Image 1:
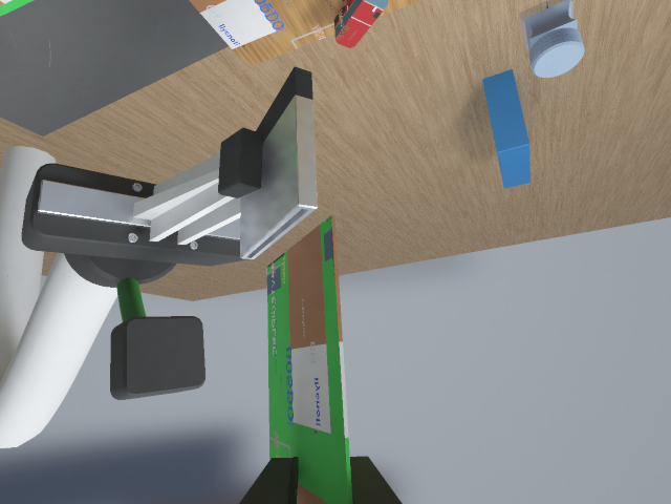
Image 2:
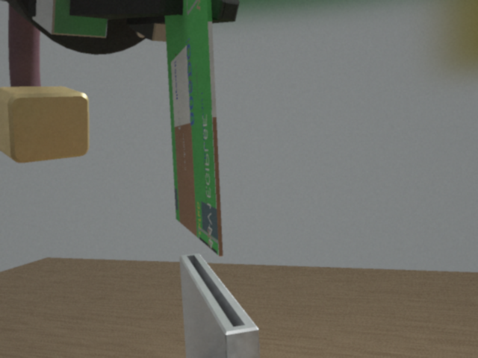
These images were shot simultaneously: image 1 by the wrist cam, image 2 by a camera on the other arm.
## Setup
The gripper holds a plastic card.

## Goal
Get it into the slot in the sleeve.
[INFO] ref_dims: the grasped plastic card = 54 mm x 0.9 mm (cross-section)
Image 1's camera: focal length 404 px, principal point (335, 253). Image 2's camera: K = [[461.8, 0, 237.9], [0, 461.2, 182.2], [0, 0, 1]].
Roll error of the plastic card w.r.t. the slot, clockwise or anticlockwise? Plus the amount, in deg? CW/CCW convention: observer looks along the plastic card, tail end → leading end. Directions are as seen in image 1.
Anticlockwise, 3°
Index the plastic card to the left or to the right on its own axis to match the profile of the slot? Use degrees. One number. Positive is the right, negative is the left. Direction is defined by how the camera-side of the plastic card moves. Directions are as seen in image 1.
3
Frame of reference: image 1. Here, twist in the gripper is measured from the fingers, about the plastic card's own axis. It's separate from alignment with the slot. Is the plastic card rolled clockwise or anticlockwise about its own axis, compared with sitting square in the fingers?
Clockwise
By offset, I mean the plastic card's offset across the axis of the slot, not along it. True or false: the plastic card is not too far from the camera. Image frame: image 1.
True
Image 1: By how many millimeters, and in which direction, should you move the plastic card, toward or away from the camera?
17 mm away from the camera
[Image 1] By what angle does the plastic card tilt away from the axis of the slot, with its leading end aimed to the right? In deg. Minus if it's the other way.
0
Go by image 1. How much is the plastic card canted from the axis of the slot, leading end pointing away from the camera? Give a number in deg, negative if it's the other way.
0
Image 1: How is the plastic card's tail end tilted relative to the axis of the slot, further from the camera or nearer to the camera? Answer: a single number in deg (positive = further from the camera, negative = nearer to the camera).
0
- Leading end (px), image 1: (294, 245)
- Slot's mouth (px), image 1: (272, 237)
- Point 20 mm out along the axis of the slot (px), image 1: (272, 296)
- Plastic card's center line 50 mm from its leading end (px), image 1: (300, 426)
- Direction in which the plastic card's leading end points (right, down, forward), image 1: [-0.06, -0.96, 0.26]
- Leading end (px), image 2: (194, 234)
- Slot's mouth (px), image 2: (208, 282)
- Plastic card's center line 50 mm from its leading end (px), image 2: (184, 45)
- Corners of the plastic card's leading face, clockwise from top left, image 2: (176, 220), (179, 220), (221, 255), (217, 255)
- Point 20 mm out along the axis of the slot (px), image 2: (203, 197)
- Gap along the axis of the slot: 8 mm
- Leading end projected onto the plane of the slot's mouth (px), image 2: (196, 263)
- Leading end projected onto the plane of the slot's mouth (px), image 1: (293, 220)
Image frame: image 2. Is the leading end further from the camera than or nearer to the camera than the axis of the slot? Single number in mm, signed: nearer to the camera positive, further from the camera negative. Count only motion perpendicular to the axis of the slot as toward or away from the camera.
-18
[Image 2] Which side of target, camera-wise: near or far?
Far.
